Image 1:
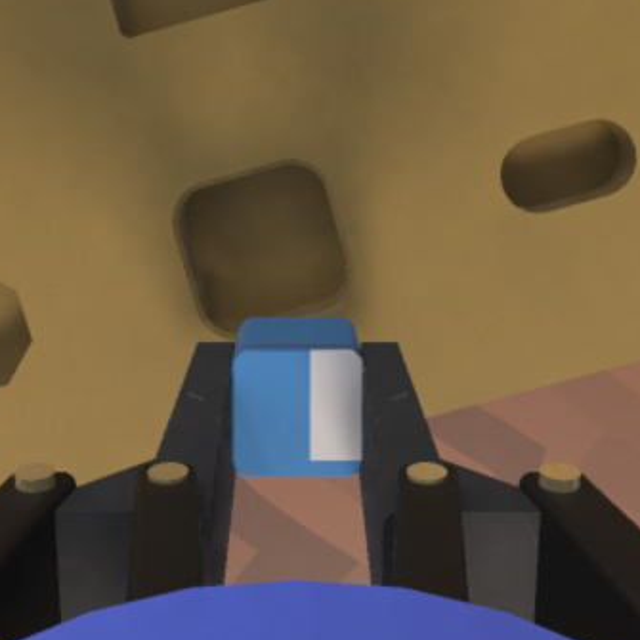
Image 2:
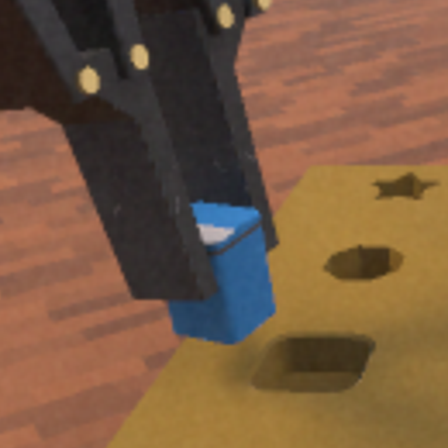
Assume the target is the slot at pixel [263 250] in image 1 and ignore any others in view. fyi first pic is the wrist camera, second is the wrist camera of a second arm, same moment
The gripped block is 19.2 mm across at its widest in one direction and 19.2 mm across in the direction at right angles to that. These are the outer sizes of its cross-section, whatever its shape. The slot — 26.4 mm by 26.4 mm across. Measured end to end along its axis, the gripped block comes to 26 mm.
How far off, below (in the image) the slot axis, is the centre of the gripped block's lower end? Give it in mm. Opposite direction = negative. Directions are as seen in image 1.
19.2

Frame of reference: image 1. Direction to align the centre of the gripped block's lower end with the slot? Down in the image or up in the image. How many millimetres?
Up, 19.2 mm

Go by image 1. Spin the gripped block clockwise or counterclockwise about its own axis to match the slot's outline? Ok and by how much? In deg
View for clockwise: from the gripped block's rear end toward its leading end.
Counterclockwise, 16°

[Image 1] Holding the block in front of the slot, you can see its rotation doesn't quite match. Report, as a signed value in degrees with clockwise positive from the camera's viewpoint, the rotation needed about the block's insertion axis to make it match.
-16 degrees

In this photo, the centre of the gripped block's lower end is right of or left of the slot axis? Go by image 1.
Right

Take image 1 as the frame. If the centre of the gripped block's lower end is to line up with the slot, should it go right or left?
Left

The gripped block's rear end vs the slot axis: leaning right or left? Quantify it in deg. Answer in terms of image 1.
0°
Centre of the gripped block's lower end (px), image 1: (297, 373)
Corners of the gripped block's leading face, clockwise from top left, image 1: (239, 316), (355, 316), (354, 429), (240, 429)
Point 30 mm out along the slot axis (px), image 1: (258, 277)
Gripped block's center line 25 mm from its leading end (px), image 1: (297, 412)
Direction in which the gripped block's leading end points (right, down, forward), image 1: [0.00, -0.13, 0.99]
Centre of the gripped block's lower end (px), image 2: (225, 321)
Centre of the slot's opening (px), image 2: (311, 361)
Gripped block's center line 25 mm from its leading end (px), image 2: (205, 224)
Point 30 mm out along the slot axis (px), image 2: (294, 246)
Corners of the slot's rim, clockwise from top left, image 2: (276, 333), (376, 335), (351, 392), (243, 387)
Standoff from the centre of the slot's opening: 10.4 mm
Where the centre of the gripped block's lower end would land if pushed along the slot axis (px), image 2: (233, 359)
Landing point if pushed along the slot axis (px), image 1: (297, 359)
